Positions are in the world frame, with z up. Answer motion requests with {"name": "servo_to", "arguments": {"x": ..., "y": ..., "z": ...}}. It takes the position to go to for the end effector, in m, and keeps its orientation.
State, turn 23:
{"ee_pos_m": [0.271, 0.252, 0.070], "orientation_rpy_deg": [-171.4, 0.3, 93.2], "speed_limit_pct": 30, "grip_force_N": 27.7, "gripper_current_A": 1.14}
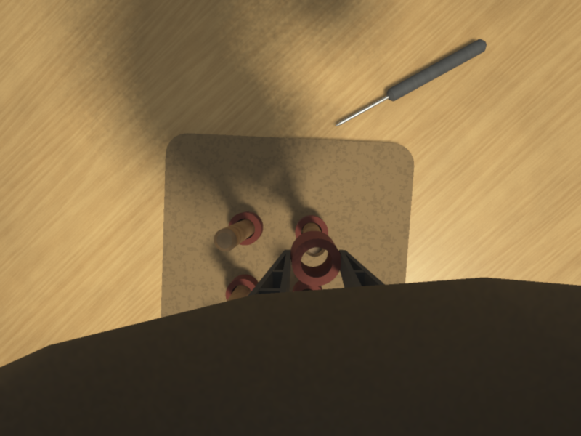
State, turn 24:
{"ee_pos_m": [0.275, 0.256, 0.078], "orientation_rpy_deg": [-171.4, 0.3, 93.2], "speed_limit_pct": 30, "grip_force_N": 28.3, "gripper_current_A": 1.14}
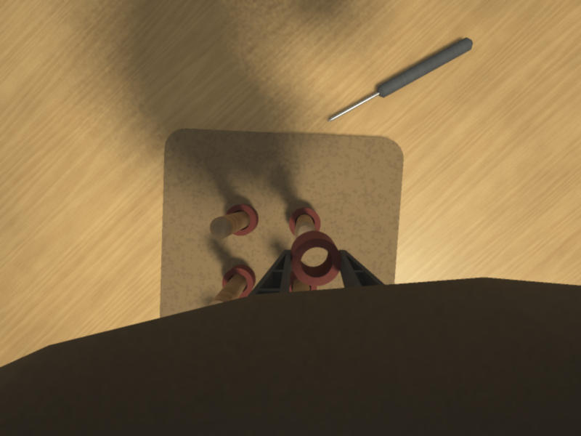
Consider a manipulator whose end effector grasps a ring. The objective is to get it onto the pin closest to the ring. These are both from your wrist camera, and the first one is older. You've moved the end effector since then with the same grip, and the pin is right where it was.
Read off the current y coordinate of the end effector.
0.256 m
